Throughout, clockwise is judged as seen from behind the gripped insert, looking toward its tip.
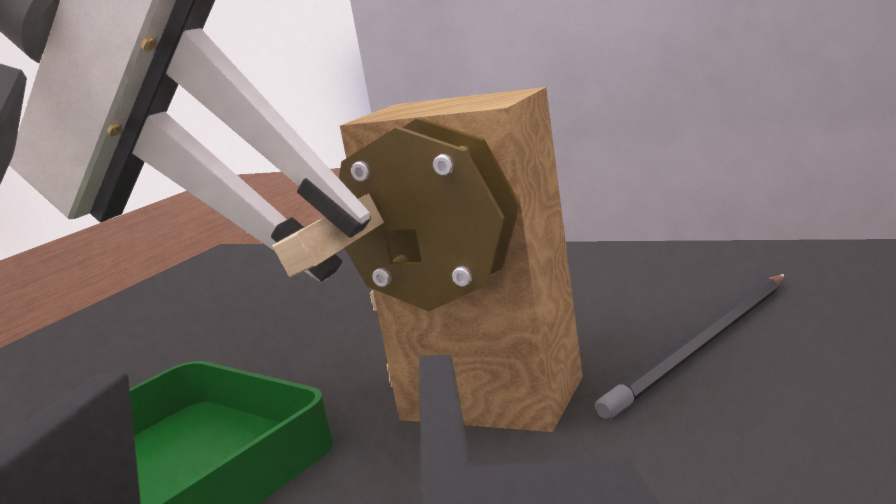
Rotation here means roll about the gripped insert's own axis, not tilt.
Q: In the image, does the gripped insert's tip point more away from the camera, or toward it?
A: Away
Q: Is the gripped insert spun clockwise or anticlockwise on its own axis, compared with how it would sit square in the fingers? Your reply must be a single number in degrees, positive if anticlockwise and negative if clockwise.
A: -26
